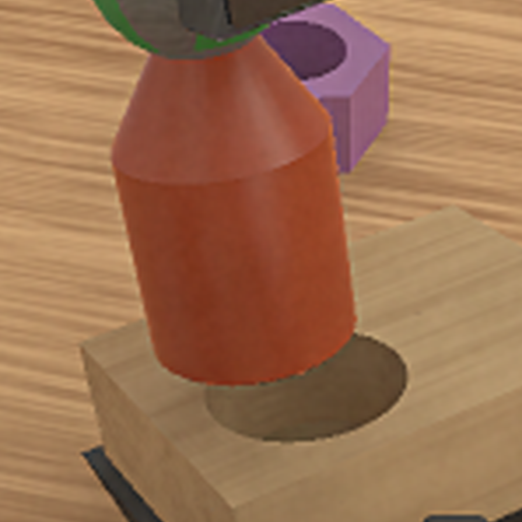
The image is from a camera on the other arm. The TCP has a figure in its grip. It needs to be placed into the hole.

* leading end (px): (255, 333)
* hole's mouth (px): (305, 383)
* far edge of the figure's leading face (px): (249, 287)
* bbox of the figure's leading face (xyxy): [157, 285, 352, 386]
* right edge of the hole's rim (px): (406, 368)
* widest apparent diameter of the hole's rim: 204 px
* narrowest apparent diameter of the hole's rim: 109 px
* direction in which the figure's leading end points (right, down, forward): [0.12, 0.79, 0.61]
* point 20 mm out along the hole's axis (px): (288, 253)
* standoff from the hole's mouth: 9.9 mm
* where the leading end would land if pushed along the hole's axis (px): (264, 395)

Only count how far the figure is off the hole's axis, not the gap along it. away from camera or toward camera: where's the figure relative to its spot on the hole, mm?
toward camera, 1.5 mm

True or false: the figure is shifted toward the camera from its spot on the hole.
True

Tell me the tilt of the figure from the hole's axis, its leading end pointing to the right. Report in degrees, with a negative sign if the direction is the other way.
1
